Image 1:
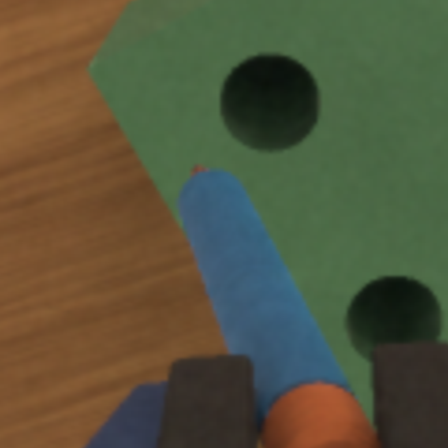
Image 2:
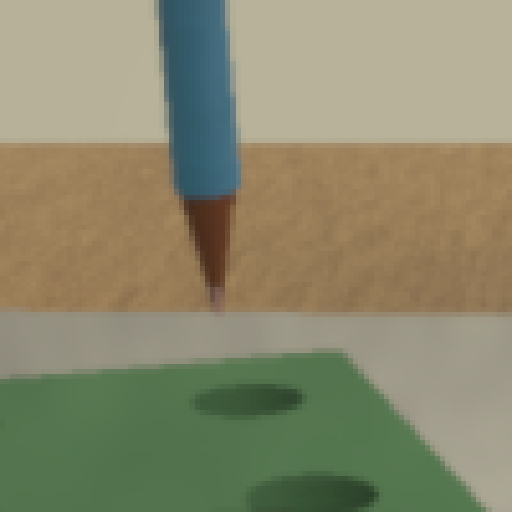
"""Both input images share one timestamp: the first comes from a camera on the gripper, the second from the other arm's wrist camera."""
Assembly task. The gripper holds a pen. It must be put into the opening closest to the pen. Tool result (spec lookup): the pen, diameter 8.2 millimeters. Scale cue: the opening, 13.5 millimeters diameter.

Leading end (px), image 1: [196, 167]
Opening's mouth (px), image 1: [270, 103]
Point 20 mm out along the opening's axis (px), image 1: [269, 138]
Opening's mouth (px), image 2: [248, 400]
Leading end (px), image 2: [218, 314]
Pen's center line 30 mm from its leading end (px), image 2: [198, 80]
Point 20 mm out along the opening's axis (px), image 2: [242, 235]
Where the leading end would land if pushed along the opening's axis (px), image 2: [220, 375]
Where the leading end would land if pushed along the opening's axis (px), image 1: [199, 152]
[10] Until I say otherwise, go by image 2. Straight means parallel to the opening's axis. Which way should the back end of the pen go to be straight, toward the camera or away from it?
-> Away from the camera, by 9°.
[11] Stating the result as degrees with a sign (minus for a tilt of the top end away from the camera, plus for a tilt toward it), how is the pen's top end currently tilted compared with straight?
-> +9°
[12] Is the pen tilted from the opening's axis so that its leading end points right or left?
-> Right
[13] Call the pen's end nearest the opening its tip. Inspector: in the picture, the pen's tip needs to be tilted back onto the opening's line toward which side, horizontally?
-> Left
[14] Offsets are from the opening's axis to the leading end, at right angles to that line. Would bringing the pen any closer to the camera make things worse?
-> No
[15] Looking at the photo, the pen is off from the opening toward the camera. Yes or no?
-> No
